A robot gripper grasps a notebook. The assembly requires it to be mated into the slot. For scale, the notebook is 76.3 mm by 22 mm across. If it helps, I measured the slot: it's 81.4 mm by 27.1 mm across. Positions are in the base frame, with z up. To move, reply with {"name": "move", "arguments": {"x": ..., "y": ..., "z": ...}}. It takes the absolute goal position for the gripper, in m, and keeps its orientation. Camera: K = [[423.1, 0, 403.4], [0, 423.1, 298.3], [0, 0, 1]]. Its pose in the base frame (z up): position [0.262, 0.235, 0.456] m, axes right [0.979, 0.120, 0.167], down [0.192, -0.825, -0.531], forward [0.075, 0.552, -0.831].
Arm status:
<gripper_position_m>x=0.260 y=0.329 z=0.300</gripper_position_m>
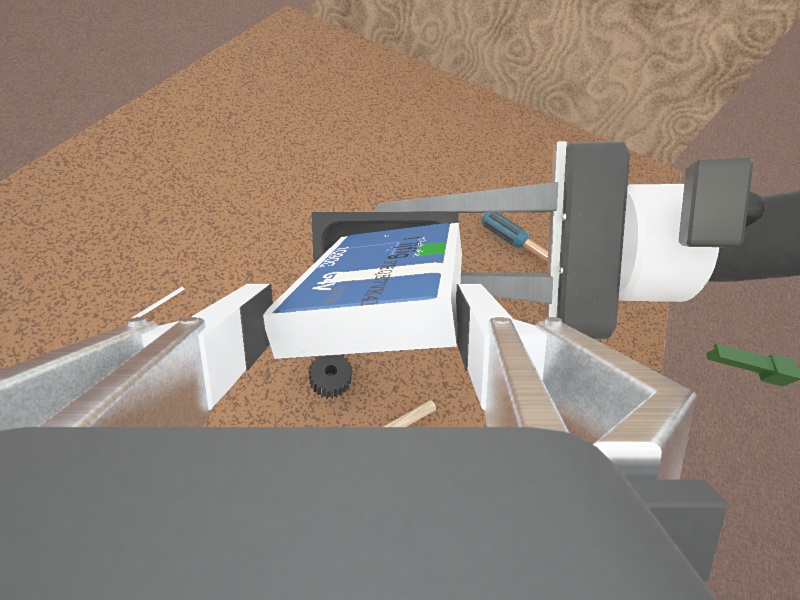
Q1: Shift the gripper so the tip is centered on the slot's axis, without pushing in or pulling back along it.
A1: {"name": "move", "arguments": {"x": 0.251, "y": 0.328, "z": 0.299}}
